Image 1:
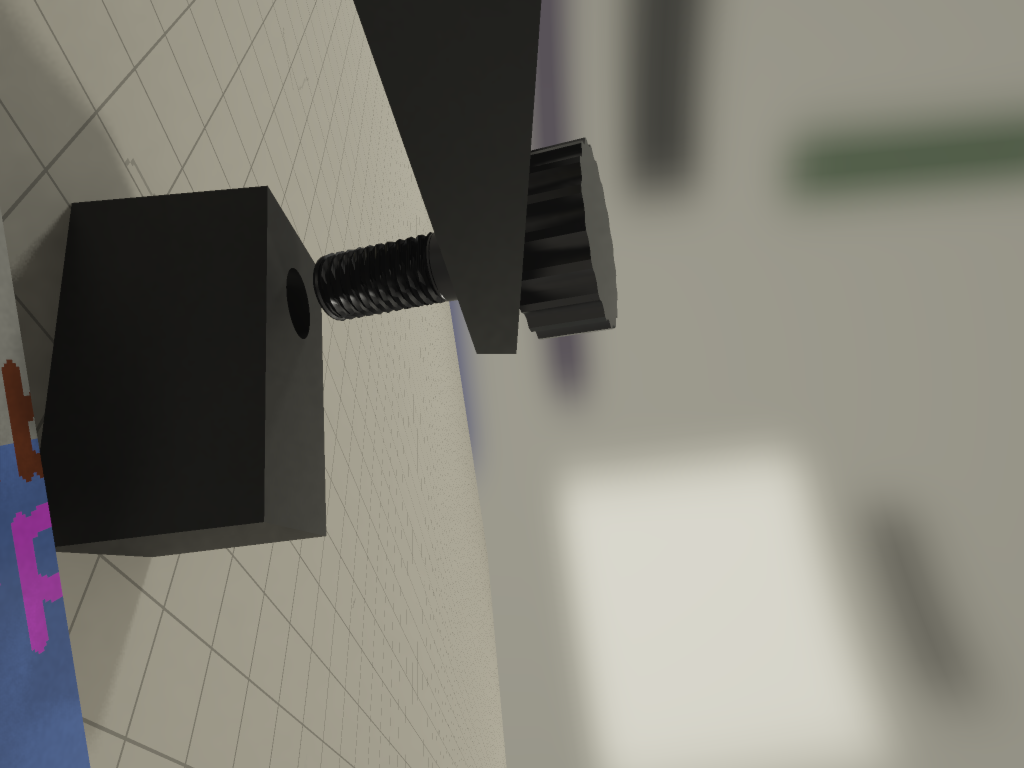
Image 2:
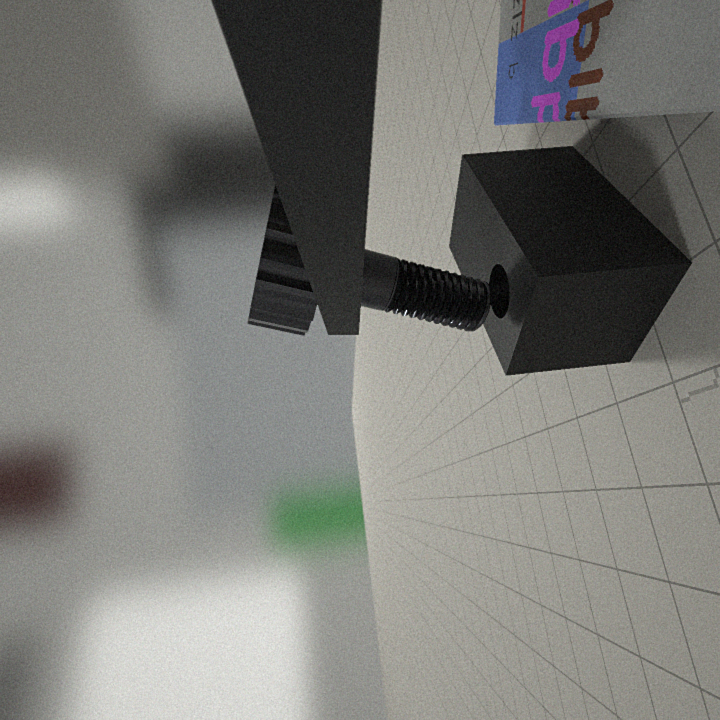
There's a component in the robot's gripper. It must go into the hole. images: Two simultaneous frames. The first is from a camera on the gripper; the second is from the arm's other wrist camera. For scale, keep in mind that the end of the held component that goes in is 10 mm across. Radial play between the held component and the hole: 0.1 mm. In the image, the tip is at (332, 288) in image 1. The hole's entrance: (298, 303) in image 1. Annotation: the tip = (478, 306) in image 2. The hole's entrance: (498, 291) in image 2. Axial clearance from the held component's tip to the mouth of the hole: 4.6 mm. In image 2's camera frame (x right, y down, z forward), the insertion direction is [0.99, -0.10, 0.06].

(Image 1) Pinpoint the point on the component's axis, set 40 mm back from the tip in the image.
(599, 236)

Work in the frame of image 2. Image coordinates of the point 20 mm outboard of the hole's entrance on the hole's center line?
(394, 301)

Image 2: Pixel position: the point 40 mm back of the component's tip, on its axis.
(263, 252)

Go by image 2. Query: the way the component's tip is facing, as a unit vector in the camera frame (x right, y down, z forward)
[0.95, 0.19, 0.24]

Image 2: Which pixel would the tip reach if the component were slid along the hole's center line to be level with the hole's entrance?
(501, 304)

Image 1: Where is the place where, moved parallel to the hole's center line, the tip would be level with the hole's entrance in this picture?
(301, 291)

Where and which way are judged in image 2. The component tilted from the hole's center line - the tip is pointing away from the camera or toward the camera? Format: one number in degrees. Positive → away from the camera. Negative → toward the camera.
+9

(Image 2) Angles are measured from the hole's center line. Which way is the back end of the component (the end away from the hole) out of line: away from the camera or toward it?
Toward it

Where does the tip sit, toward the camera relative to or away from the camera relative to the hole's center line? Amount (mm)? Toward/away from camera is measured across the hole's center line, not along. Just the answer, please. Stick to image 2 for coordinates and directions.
Toward, 1 mm

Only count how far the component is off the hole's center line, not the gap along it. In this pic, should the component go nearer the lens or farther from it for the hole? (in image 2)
Farther

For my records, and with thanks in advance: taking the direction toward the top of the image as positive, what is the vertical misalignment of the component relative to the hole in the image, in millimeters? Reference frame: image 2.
-2 mm

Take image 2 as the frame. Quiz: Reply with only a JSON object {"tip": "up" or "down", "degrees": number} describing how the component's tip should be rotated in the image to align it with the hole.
{"tip": "up", "degrees": 18}

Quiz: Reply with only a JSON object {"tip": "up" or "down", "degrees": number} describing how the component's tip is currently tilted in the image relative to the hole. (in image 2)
{"tip": "down", "degrees": 18}

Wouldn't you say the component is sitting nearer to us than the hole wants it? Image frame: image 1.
No

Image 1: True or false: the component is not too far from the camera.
False
